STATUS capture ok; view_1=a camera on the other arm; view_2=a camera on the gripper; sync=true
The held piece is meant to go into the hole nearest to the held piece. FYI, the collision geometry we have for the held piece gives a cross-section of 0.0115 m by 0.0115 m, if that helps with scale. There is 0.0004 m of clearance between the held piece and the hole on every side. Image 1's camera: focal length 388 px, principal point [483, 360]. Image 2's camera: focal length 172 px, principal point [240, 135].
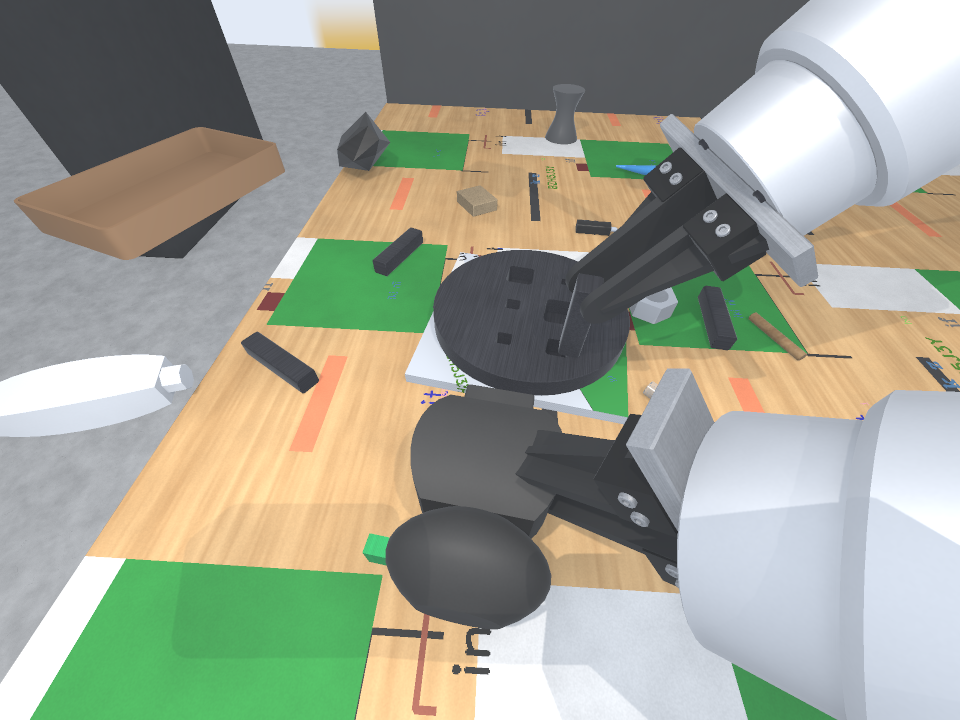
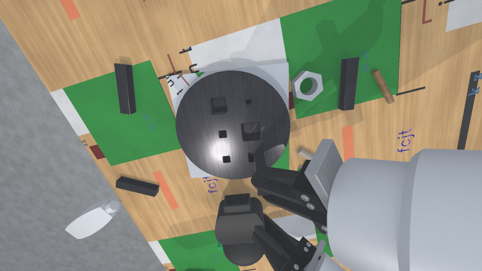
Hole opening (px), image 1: [557, 347]
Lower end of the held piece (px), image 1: [569, 347]
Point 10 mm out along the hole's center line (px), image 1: [560, 335]
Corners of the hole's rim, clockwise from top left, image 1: [547, 338], [569, 341], [567, 357], [545, 353]
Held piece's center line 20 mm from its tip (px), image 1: [576, 325]
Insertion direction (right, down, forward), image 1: [-0.03, 0.65, 0.76]
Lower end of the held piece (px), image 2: [259, 156]
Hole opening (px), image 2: [253, 157]
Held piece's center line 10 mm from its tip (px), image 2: [260, 162]
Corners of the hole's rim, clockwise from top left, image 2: [247, 152], [258, 151], [259, 161], [248, 162]
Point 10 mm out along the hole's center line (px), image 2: [253, 161]
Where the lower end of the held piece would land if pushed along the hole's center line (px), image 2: [259, 156]
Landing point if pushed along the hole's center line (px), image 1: [569, 349]

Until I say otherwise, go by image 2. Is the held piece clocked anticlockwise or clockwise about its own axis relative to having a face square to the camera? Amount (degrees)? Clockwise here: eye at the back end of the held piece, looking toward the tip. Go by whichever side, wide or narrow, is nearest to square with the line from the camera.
Clockwise, 4.5°

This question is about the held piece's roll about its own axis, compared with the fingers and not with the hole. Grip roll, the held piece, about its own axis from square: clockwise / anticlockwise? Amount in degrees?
Clockwise, 27.4°

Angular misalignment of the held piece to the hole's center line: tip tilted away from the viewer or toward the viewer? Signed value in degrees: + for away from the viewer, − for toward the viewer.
-7.3
